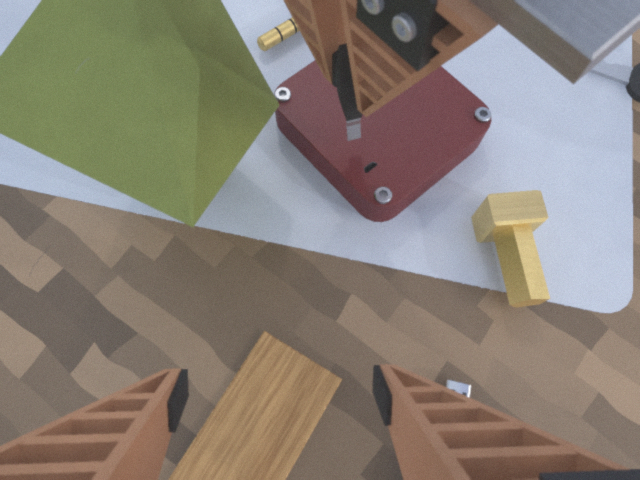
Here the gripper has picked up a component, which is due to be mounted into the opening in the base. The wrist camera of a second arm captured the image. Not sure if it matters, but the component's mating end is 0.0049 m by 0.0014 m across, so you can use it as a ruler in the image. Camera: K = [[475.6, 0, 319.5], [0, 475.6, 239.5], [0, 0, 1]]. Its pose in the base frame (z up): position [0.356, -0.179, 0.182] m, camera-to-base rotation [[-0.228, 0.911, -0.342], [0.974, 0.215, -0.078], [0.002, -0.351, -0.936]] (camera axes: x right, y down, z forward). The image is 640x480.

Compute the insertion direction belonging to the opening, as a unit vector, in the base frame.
[0.00, 0.00, -1.00]

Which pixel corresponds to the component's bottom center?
(353, 137)

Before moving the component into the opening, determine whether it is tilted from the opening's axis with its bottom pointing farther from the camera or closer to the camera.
Closer

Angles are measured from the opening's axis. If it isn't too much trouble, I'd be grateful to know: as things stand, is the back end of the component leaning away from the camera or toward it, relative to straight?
Away

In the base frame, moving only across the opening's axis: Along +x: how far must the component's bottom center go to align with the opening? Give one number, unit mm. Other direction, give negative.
6.7

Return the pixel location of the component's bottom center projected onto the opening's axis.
(371, 158)

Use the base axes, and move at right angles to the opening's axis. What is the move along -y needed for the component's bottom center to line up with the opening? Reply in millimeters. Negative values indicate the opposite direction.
-7.8

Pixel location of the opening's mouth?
(370, 166)

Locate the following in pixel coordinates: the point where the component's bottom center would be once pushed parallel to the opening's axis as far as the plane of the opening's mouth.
(352, 146)

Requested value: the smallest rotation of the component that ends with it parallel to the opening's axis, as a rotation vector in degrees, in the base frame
[-7, 4, 0]

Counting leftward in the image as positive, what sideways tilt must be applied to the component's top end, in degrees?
-7°

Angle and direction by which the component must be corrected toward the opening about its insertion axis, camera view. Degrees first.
27° counterclockwise

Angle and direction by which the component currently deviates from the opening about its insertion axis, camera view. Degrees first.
27° clockwise

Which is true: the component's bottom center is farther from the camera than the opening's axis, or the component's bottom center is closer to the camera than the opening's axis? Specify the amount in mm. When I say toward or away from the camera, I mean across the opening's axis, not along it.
Farther, 7.2 mm

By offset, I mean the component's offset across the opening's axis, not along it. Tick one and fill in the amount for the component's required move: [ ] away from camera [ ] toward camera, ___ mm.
Toward camera, 7.2 mm

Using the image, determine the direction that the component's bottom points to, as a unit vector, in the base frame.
[0.07, 0.12, -0.99]
